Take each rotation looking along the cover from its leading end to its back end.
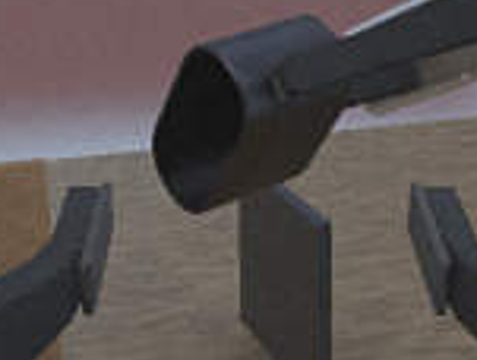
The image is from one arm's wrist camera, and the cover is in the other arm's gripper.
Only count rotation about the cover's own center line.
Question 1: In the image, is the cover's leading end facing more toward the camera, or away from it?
toward

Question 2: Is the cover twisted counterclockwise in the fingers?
yes

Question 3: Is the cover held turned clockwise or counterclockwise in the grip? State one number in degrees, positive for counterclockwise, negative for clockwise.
26
